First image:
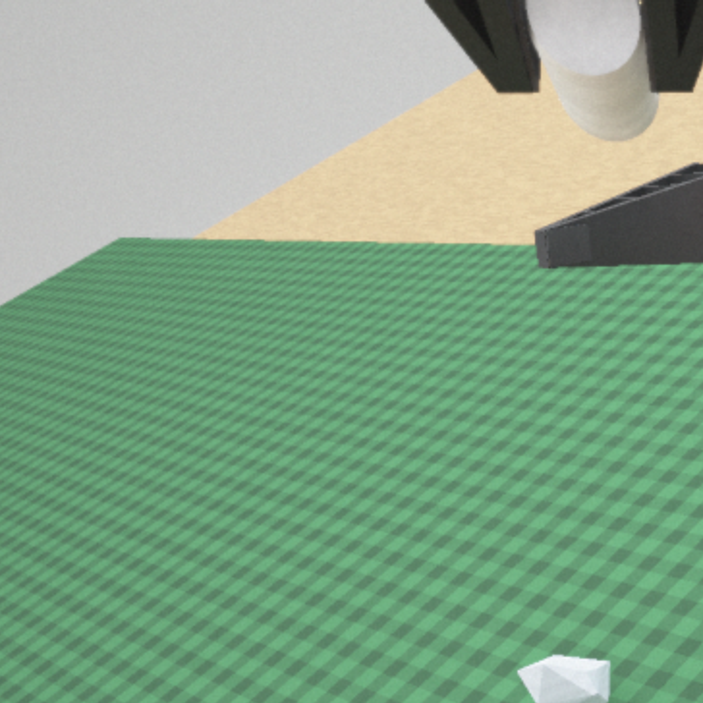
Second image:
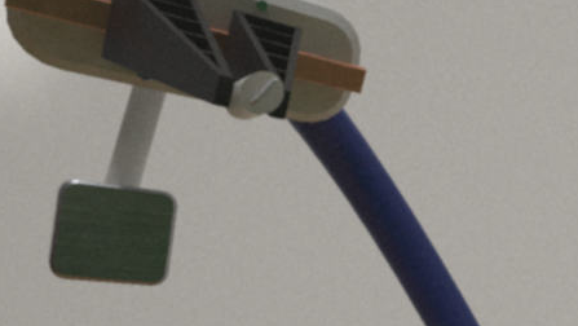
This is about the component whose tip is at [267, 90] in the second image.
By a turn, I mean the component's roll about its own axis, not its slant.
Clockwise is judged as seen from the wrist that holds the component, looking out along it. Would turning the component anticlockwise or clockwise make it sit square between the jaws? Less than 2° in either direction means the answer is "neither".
clockwise
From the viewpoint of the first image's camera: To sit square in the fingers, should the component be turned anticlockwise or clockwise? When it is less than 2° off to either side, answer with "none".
clockwise
